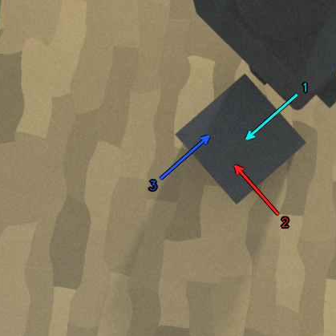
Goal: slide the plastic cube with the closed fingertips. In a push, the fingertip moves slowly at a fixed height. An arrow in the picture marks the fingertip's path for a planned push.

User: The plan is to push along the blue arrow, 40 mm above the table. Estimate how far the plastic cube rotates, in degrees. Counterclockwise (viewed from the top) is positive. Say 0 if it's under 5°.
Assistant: -13
